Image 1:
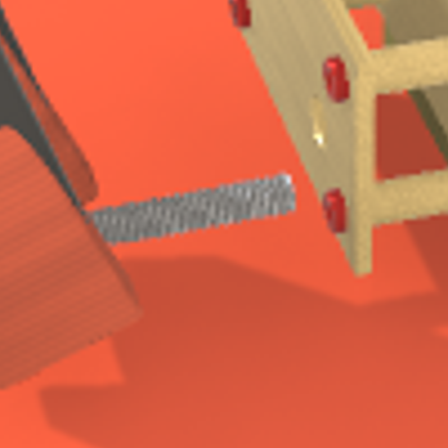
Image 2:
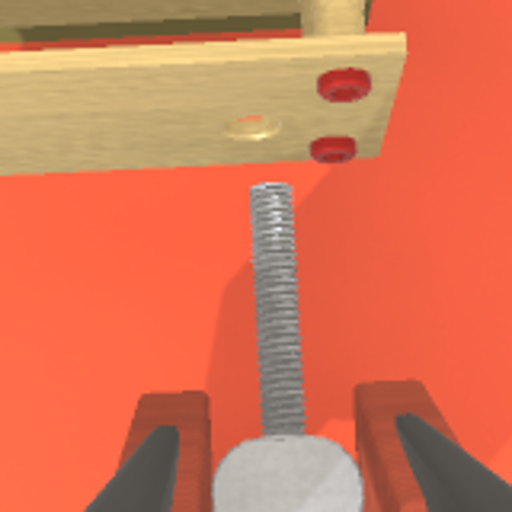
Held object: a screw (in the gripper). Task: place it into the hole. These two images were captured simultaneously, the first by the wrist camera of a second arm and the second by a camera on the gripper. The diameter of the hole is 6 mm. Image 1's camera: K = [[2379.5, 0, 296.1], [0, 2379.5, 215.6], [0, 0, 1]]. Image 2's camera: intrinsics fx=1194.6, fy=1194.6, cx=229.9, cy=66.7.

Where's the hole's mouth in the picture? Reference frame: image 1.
(319, 122)
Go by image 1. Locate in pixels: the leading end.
(290, 192)
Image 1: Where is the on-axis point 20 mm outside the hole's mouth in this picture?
(152, 152)
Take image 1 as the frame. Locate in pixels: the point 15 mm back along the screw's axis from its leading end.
(166, 215)
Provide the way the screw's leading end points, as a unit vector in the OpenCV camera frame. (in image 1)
[0.96, -0.18, 0.20]
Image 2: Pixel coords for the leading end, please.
(270, 188)
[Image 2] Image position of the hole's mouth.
(250, 128)
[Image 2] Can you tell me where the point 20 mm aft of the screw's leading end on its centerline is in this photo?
(280, 372)
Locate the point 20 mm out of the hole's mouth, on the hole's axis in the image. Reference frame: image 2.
(260, 317)
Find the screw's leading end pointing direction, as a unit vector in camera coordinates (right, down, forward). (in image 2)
[-0.04, -0.92, 0.39]
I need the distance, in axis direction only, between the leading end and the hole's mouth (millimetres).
4.2
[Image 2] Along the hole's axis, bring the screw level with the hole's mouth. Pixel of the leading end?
(268, 152)
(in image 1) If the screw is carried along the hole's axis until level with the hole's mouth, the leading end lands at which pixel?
(324, 186)
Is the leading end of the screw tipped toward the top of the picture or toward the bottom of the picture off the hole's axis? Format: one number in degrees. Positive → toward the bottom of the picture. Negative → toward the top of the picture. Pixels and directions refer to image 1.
0
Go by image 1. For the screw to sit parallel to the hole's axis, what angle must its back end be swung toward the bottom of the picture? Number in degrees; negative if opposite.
0
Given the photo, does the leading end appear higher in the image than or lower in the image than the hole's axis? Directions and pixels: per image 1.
Lower
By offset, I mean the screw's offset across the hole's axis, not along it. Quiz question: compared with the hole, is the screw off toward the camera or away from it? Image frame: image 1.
Away from it
